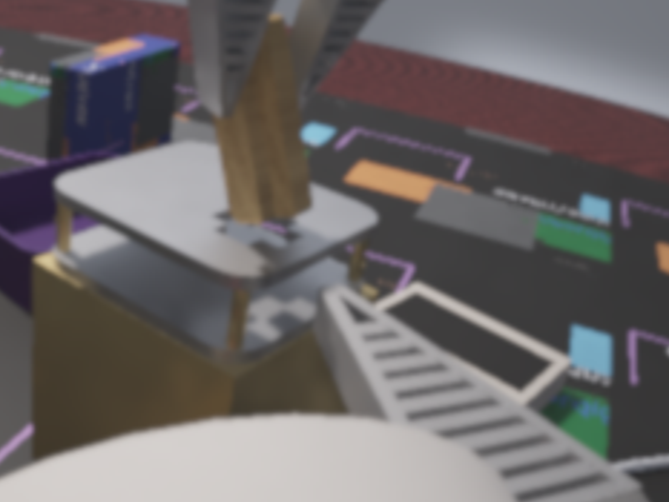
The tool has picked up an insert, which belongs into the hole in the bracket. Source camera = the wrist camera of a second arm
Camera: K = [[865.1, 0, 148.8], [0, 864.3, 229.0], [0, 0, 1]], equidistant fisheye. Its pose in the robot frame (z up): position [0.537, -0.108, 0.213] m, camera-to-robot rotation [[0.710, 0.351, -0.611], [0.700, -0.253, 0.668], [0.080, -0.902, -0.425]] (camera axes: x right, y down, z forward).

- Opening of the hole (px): [257, 225]
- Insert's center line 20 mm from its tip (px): [260, 145]
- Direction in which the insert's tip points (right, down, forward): [0.18, 0.96, 0.23]
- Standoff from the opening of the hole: 5.3 mm
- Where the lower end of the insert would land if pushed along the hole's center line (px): [268, 230]
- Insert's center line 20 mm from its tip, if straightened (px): [281, 147]
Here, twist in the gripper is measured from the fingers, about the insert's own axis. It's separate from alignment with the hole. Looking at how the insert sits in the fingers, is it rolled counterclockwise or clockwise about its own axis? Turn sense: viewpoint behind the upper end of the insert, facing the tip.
Counterclockwise
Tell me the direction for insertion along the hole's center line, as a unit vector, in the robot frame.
[0.00, 0.00, -1.00]
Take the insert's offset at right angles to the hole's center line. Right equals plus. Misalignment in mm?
3.5 mm
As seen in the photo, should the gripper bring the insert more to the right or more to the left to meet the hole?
It should bring it more to the left.
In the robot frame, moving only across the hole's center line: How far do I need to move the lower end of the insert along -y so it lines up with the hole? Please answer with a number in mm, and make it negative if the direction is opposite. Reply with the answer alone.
+0.1
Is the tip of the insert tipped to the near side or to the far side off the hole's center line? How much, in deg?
9 degrees to the near side
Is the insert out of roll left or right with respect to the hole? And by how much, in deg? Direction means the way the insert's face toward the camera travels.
3 degrees right
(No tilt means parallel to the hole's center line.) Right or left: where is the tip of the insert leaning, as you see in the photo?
right
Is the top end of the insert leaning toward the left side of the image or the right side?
Left side
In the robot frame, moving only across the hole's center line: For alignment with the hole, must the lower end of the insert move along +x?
No
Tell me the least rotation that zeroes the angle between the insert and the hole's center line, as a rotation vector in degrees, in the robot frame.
[-2, 19, 0]
